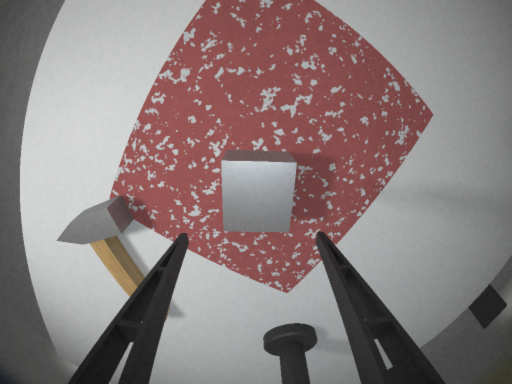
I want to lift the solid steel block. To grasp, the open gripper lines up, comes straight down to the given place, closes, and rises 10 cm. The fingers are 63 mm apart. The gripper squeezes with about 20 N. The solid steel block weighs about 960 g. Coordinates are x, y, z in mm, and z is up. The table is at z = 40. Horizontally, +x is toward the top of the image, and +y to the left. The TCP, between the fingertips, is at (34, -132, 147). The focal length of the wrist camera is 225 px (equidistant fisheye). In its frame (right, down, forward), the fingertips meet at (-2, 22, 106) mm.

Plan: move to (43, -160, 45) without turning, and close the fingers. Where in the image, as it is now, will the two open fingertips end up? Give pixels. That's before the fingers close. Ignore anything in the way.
(247, 161) and (317, 161)

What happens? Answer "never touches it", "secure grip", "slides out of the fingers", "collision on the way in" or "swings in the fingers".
collision on the way in
